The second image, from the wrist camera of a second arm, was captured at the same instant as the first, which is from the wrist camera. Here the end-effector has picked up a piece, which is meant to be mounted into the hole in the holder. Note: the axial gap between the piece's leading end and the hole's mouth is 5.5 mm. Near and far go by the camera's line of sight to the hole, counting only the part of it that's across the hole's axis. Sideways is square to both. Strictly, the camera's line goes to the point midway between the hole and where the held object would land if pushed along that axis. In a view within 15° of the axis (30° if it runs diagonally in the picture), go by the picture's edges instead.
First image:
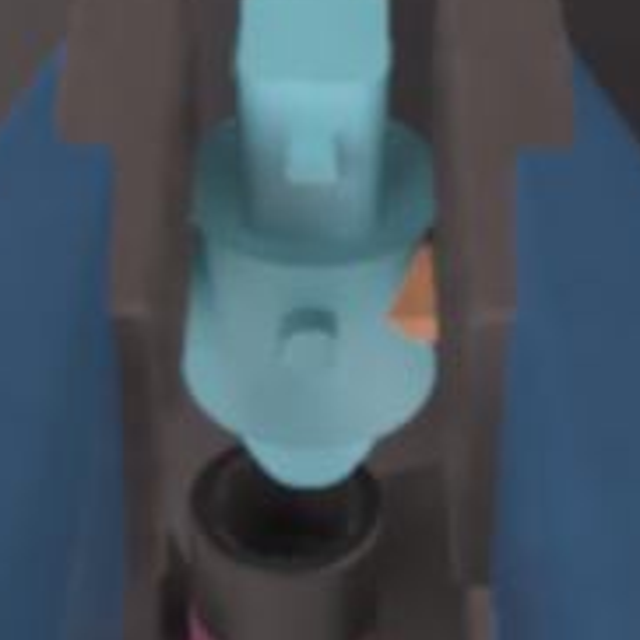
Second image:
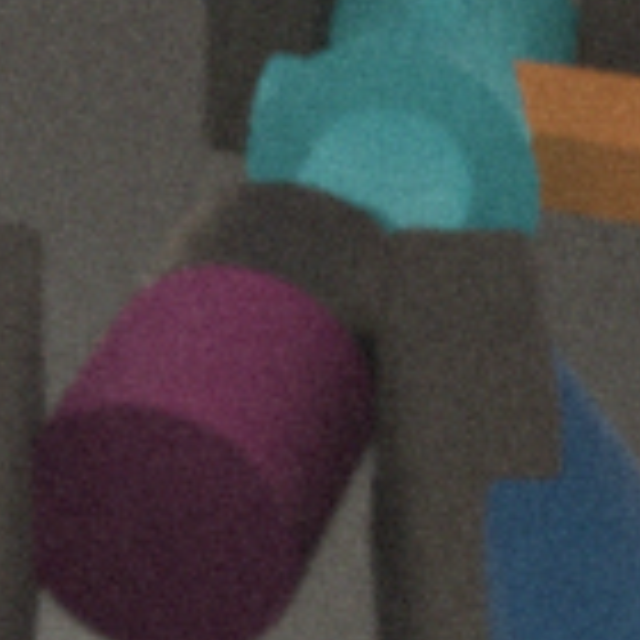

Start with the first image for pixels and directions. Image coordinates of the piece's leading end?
[308, 451]

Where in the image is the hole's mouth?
[285, 501]

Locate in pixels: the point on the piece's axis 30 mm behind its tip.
[312, 128]

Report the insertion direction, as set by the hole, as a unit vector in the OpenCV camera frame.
[0.01, 0.81, 0.58]

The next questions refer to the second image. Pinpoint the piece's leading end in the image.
[349, 255]

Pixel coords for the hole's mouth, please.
[294, 297]

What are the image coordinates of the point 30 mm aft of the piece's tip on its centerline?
[474, 39]

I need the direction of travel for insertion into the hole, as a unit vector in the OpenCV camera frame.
[-0.33, 0.50, -0.80]

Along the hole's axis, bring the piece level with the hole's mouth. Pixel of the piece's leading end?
[322, 301]

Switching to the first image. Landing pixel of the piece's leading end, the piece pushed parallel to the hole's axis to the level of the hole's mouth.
[307, 502]

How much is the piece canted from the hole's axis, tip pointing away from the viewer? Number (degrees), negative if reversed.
0

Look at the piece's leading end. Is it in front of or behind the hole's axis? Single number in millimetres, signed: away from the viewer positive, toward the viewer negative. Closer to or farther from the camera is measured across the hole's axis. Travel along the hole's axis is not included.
0
